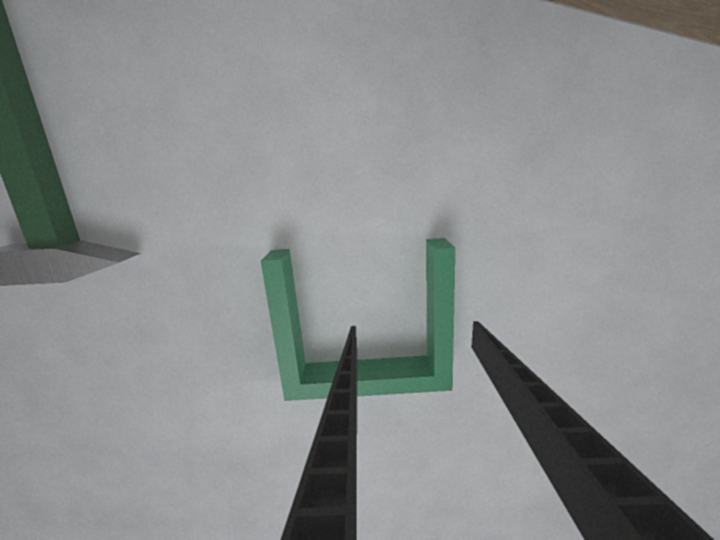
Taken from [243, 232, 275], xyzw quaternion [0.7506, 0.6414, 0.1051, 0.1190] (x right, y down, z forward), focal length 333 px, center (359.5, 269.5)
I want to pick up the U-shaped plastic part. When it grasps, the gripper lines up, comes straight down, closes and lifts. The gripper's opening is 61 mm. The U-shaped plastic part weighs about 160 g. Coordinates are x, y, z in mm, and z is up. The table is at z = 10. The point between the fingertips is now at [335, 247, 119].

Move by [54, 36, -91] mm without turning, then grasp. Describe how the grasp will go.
It's held firmly, and lifts cleanly.

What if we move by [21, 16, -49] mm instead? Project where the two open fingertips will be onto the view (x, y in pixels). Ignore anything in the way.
[385, 326] and [474, 322]

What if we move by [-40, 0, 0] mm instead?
[344, 267] and [467, 263]

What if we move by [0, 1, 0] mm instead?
[358, 338] and [473, 334]

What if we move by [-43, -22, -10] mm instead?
[301, 263] and [418, 258]
